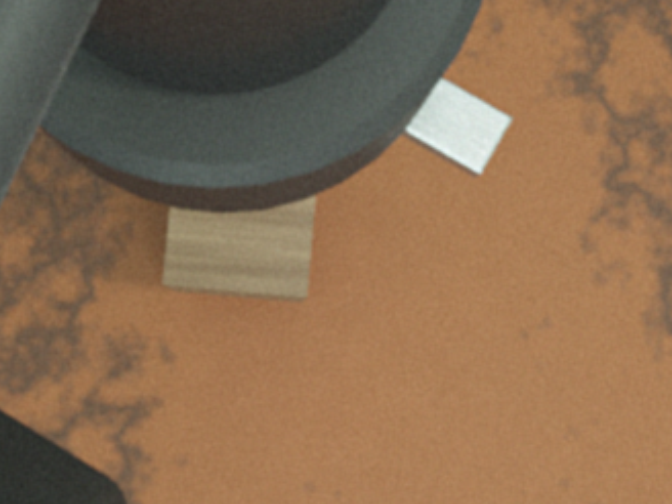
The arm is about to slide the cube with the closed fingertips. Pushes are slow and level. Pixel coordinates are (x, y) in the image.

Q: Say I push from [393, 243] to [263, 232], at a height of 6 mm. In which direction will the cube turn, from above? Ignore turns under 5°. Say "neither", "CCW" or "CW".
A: neither

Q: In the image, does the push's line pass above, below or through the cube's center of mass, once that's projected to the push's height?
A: Through it

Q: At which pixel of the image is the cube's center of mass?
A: [242, 227]

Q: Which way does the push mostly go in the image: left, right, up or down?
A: left
